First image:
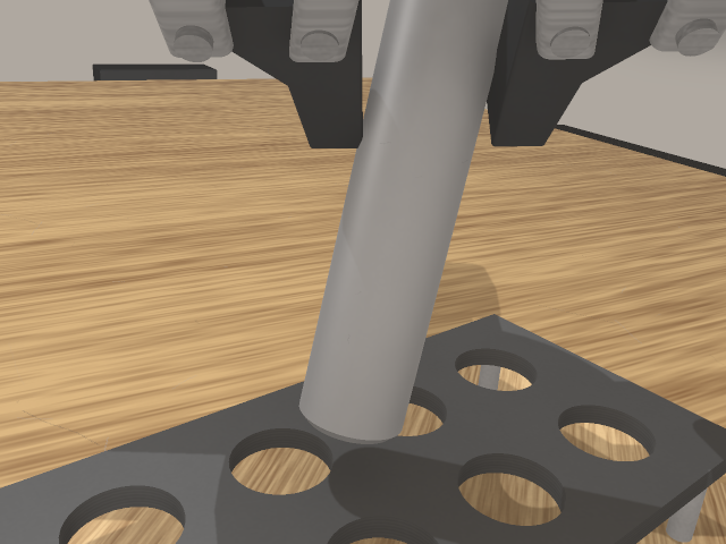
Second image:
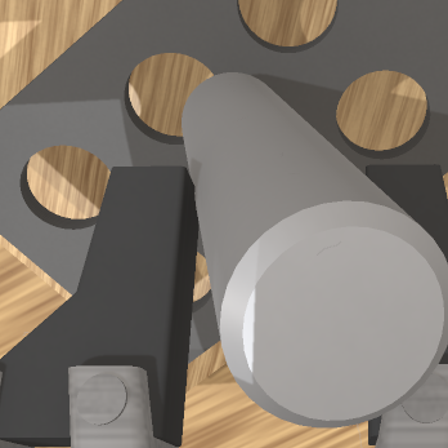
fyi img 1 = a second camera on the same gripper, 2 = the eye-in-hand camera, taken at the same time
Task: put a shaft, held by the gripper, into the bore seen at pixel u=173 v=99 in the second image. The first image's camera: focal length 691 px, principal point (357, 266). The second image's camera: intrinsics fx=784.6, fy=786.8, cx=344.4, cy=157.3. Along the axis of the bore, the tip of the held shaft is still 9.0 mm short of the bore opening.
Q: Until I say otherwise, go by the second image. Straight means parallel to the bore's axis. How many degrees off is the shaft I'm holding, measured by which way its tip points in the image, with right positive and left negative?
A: -6°

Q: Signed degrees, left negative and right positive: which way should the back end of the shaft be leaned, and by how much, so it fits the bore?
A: -6°

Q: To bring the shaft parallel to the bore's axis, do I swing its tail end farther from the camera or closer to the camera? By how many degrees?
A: 14° farther

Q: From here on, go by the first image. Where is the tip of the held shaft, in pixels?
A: (349, 422)

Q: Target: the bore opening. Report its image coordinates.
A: (281, 459)

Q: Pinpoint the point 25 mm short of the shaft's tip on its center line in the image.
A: (383, 280)

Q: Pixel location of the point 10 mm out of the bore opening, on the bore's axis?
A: (282, 410)

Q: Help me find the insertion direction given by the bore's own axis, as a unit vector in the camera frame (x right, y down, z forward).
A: [-0.05, 0.92, 0.38]

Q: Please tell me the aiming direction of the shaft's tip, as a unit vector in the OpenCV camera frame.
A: [-0.22, 0.96, 0.19]

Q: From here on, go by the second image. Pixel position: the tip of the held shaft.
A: (232, 121)

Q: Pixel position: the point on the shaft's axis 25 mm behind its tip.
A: (248, 150)

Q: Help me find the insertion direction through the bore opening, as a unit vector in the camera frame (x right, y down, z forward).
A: [-0.06, -0.40, 0.91]

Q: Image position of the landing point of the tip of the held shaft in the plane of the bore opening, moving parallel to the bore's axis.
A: (235, 103)

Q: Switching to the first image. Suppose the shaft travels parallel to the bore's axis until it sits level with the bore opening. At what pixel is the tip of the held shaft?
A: (346, 466)

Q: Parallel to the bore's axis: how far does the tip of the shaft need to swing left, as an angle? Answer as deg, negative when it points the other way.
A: -10

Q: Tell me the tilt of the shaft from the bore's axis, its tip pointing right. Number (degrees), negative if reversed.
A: -10
